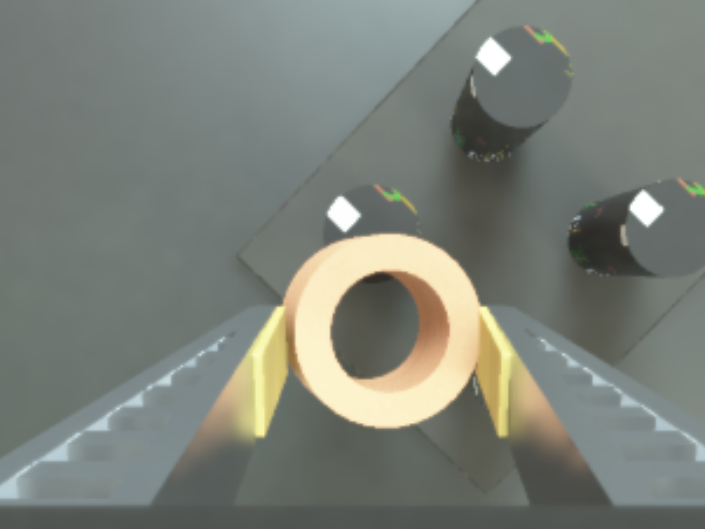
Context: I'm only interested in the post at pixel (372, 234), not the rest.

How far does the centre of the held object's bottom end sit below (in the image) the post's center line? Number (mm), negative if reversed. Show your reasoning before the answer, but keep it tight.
Leading end at (366, 324), post at (372, 234)
Gap along the axis ≈ 5.7 mm
Pushed straight on, it lands at (367, 322)
Its miss has a component of 88.2 px down in the image
Scale that way ≈ 5.72 px/mm
Offset = 88.2 / 5.72 = 15.4 mm
Answer: 15.4
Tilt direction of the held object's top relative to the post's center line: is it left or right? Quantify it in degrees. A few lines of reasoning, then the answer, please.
Leading end at (366, 324)
10 mm back along its center line: (381, 328)
If it were straight, that would be at (365, 328)
The difference has a component of 15.6 px right
At about 6.32 px/mm, that's 15.6 / 6.32 = 2.5 mm
Its top leans asin(2.5 / 10) = 14° that way, so its leading end points left
Answer: Right, 14°
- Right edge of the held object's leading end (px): (448, 322)
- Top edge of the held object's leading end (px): (366, 237)
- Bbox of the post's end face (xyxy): [323, 185, 420, 282]
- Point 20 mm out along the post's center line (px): (370, 228)
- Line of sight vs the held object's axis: 14°
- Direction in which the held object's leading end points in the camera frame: [-0.25, -0.09, 0.96]
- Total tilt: 14°
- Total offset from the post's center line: 15.5 mm
